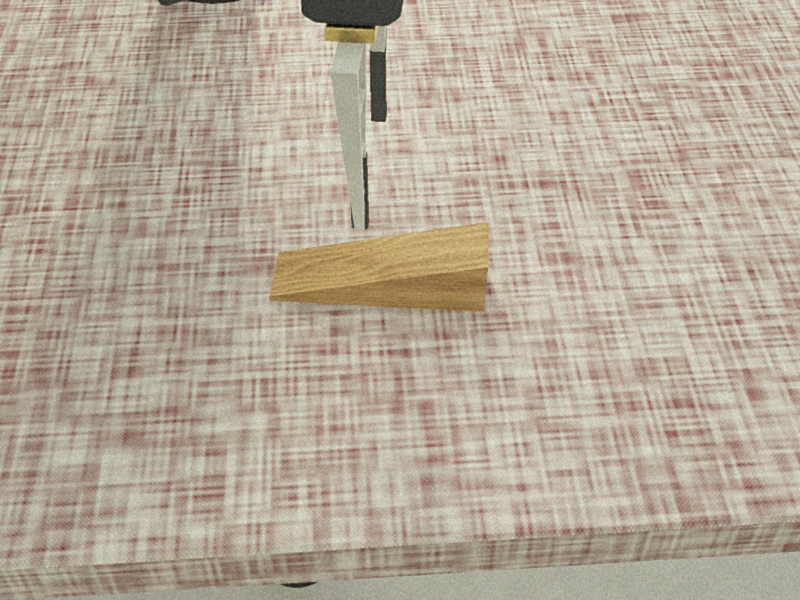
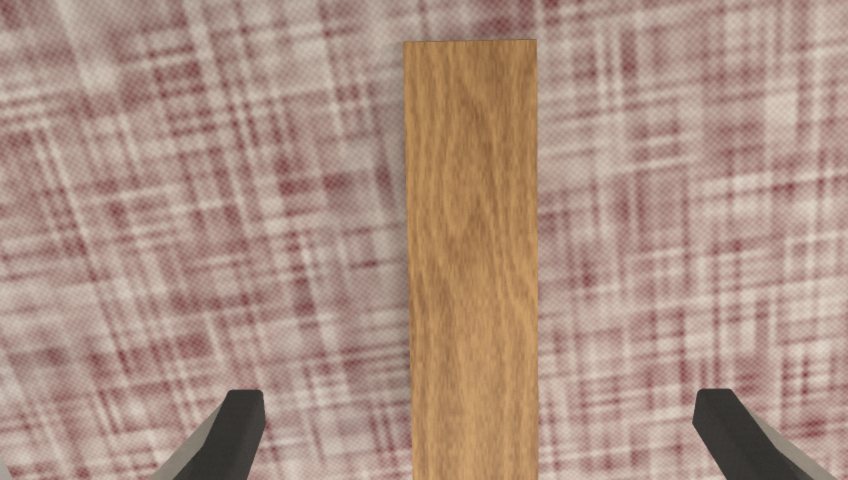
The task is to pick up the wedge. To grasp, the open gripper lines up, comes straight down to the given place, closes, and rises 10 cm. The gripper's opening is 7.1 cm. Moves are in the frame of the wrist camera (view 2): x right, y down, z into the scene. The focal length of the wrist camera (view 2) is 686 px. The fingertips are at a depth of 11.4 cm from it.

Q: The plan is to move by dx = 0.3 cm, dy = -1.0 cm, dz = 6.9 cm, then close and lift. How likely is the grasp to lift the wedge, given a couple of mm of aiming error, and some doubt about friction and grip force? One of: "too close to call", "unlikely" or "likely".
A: likely

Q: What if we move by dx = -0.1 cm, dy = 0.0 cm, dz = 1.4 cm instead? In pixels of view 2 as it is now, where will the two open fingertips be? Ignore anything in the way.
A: (279, 388) and (659, 387)

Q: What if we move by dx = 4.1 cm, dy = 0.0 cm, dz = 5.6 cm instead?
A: (482, 352) and (769, 351)

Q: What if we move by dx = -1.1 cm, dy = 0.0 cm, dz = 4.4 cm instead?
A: (262, 360) and (571, 359)

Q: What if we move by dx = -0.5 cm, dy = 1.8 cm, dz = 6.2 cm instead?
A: (301, 418) and (579, 417)

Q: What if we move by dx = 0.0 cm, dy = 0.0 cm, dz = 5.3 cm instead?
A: (317, 353) and (609, 353)

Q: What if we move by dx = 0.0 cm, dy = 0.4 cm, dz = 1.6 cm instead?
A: (284, 410) and (660, 409)

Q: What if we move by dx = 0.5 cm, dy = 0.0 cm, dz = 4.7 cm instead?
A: (333, 357) and (635, 357)
